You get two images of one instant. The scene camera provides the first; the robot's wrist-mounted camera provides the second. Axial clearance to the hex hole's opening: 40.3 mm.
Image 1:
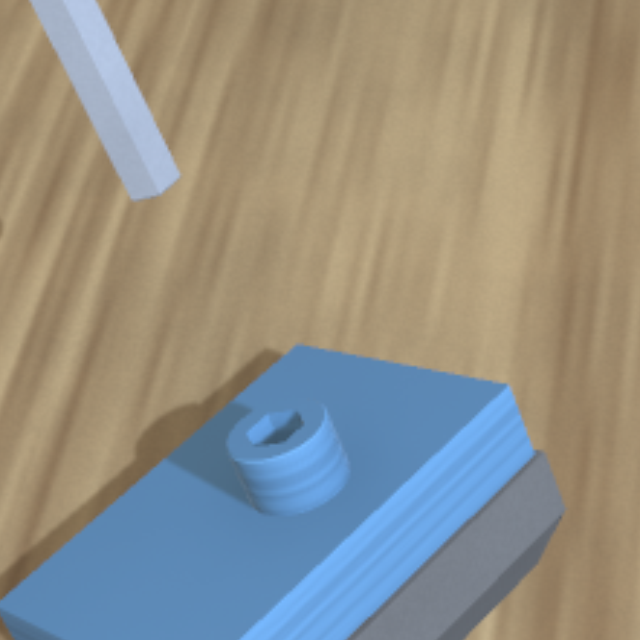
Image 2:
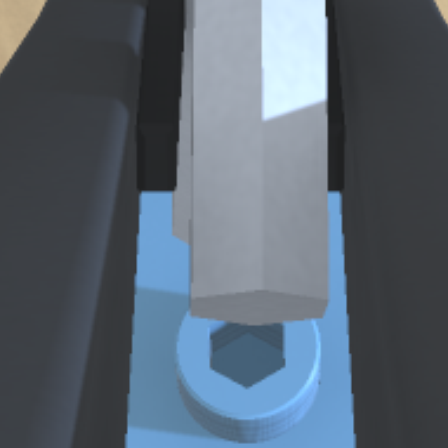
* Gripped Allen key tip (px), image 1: (154, 185)
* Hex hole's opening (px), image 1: (275, 428)
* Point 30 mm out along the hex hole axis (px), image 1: (195, 251)
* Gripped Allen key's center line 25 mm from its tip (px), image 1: (74, 23)
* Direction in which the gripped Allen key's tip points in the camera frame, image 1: [0.45, 0.75, 0.49]
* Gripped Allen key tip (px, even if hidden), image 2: (213, 213)
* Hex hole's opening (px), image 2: (246, 346)
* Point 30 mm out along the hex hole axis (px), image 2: (241, 251)
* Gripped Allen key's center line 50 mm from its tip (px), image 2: (240, 7)
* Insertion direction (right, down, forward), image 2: [0.02, 0.41, 0.91]
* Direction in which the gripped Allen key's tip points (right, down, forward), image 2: [-0.05, 0.34, 0.94]
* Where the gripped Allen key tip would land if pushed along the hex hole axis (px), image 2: (225, 348)
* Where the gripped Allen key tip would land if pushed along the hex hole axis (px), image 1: (263, 426)
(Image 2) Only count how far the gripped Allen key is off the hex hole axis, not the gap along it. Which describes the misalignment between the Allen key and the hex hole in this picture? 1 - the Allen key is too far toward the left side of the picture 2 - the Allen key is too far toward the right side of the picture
1
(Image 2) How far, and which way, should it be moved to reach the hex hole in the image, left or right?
2.2 mm right
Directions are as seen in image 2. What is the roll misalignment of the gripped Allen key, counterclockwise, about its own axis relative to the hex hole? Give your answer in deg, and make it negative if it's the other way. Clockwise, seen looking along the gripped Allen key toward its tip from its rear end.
-1
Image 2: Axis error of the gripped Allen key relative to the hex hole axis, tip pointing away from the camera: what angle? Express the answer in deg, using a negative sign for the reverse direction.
5
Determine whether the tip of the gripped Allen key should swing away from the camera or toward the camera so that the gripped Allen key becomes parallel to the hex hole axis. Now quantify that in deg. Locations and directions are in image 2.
Toward, 5 degrees
